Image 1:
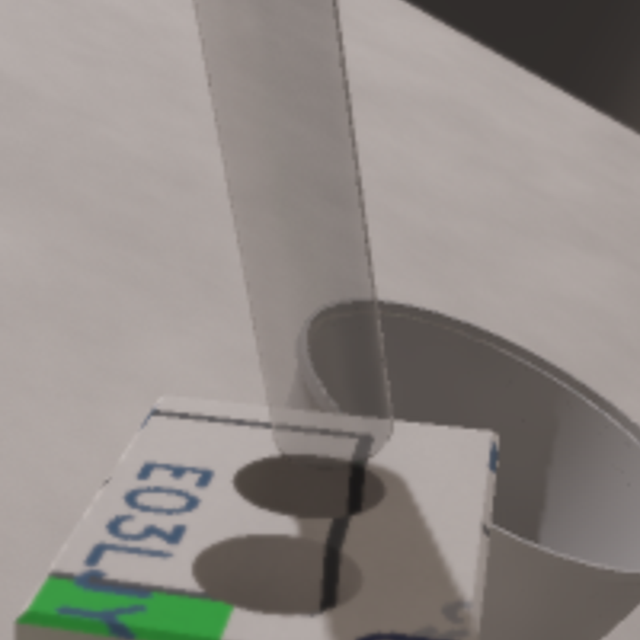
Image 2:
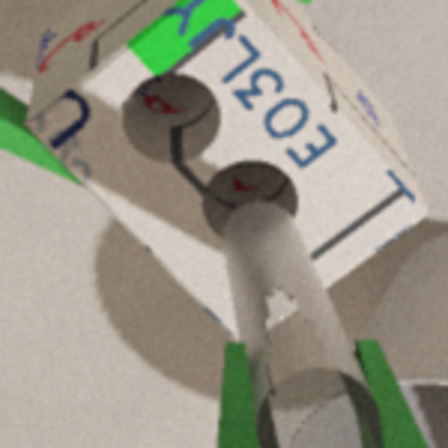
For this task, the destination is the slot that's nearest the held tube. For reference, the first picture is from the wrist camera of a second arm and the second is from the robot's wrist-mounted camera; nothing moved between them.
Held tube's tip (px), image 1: (334,438)
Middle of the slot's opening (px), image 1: (308,485)
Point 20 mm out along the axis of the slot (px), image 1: (320,313)
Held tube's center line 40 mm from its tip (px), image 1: (281,105)
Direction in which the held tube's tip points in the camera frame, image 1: [0.21, 0.82, 0.54]
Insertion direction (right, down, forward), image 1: [-0.01, 0.92, 0.40]
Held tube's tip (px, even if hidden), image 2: (260,238)
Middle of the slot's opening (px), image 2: (250,203)
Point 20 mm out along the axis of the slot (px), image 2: (258,258)
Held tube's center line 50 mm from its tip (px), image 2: (283,313)
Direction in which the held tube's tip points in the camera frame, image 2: [-0.01, -0.12, 0.99]
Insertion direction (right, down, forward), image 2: [-0.02, -0.39, 0.92]
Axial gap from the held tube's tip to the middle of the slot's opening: 3.9 mm
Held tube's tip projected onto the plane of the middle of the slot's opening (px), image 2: (258,228)
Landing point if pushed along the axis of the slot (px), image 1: (332,470)
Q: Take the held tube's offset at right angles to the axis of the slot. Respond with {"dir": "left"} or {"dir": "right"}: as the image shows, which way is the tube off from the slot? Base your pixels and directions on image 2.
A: {"dir": "right"}
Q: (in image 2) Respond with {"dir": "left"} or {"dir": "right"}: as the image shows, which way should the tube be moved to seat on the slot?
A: {"dir": "left"}
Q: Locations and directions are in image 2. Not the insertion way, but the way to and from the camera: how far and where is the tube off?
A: 5.0 mm too far from the camera
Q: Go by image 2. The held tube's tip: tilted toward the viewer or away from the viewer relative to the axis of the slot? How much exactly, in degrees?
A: Away, 16°
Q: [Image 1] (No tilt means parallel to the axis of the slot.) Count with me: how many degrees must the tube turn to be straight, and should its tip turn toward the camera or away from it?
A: 12 degrees, toward the camera.
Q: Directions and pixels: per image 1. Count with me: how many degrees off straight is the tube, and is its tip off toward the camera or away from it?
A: 12 degrees, away from the camera.
